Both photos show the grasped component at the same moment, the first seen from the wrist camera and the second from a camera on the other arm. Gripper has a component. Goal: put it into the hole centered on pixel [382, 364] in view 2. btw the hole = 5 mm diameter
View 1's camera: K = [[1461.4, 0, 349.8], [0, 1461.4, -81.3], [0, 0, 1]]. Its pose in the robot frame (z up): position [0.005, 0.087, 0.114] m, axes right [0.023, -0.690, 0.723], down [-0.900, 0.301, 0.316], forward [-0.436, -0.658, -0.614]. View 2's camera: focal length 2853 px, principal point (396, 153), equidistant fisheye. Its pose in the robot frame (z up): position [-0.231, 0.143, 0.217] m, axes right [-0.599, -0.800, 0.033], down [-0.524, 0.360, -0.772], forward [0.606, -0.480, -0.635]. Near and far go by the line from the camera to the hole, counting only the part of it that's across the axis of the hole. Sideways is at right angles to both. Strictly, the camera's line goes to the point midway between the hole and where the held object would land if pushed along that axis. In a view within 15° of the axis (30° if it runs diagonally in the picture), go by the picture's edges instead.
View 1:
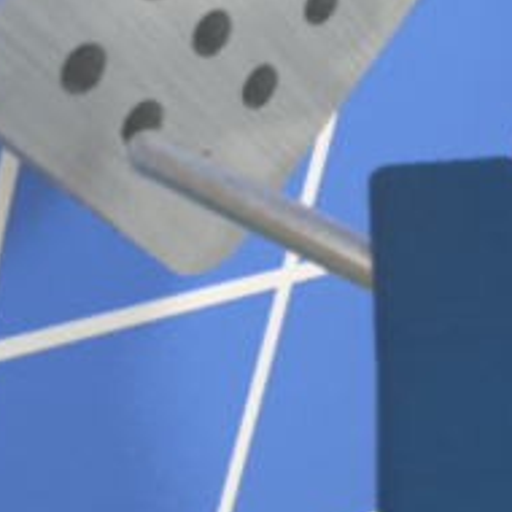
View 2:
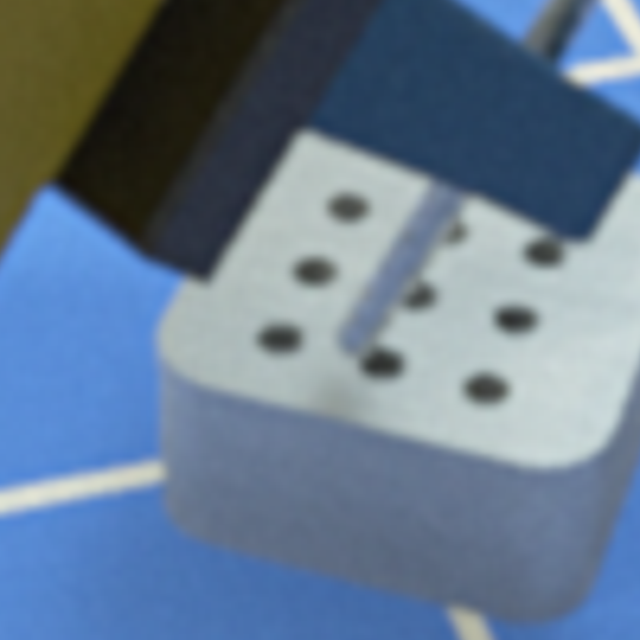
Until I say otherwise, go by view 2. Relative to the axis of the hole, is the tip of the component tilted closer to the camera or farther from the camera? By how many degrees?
1° closer

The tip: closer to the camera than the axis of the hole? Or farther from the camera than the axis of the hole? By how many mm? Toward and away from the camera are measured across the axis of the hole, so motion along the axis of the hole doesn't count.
1 mm closer

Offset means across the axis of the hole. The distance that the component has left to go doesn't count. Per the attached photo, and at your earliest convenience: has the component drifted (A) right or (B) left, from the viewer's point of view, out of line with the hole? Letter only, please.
B

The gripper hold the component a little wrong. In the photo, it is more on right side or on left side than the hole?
Left side
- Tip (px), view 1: (130, 142)
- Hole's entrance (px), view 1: (142, 124)
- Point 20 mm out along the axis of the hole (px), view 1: (293, 219)
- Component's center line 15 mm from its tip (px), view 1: (276, 217)
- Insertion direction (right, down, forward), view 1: [-0.72, -0.32, 0.61]
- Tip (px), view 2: (346, 351)
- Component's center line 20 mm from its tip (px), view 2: (438, 209)
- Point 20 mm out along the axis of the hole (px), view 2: (389, 209)
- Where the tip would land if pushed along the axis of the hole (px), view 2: (346, 372)
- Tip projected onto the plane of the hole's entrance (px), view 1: (110, 130)

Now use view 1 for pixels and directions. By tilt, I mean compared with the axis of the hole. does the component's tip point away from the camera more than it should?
no
